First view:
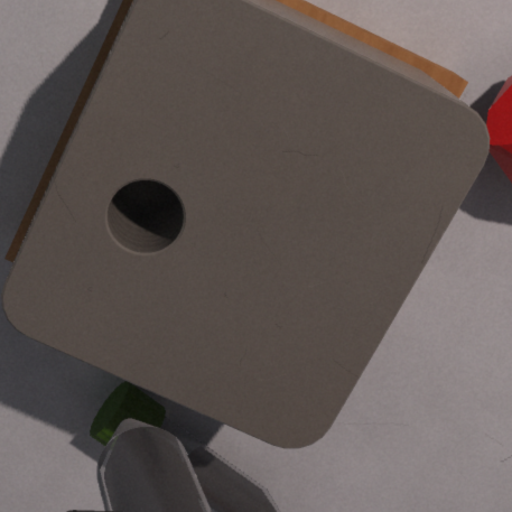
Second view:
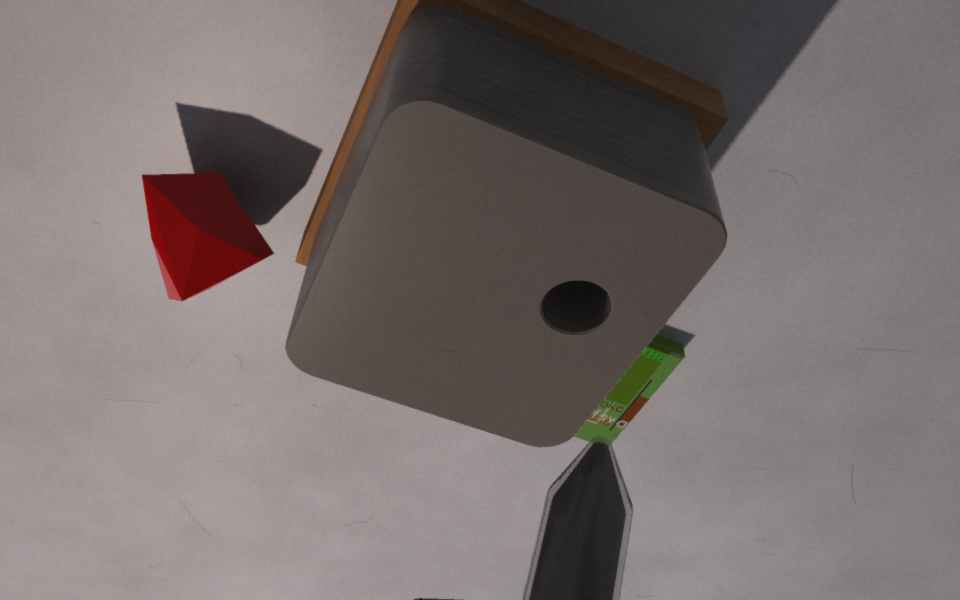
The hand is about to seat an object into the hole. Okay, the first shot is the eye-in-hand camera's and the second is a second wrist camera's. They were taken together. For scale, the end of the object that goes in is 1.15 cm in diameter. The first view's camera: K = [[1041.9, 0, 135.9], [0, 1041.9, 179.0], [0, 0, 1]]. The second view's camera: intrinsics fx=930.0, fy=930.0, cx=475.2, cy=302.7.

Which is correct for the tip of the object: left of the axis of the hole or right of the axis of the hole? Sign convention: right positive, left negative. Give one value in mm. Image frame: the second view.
2.4
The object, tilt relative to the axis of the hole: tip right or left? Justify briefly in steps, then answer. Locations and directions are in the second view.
Tip at [601, 443]
20 mm back along its center line: [577, 567]
If it were straight, that would be at [611, 569]
The difference has a component of 33.7 px left
At about 8.13 px/mm, that's 33.7 / 8.13 = 4.1 mm
Its tail end leans asin(4.1 / 20) = 12° that way, so its tip points right
=> Right
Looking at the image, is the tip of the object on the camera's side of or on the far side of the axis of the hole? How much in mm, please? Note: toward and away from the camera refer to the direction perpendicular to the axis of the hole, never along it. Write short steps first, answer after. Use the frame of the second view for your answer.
The second view: tip at [601, 443], hole at [576, 308]
The first view: tip at [129, 428], hole at [145, 217]
Let g be the gap along the axis, d the offset away from the second view's camera, and s the offset to the right in the second view
s ≈ 2.4 mm
In the second view it looks 19.0 mm out along the axis: 0.67 g + 0.74 d - 0.01 s = 19.0
In the first view it looks 27.9 mm out along the axis: 0.31 g - 0.93 d + 0.19 s = 27.9
Solving: g = 44.6 mm, d = -14.7 mm
=> Camera's side, 14.7 mm
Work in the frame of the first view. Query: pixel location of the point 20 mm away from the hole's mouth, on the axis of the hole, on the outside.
[141, 258]
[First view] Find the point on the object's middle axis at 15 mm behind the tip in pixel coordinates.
[149, 489]
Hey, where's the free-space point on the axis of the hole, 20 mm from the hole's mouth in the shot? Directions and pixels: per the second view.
[581, 387]
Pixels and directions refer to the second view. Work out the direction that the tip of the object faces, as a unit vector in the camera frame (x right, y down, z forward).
[0.25, -0.66, 0.71]
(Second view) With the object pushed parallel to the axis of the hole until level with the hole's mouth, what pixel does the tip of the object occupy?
[585, 245]
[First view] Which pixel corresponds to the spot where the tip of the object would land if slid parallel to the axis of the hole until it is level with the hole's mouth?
[140, 299]
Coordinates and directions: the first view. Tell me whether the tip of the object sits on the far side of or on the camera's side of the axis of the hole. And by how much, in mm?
Far side, 14.9 mm
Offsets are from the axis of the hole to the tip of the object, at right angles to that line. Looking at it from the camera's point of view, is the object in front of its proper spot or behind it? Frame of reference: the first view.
behind
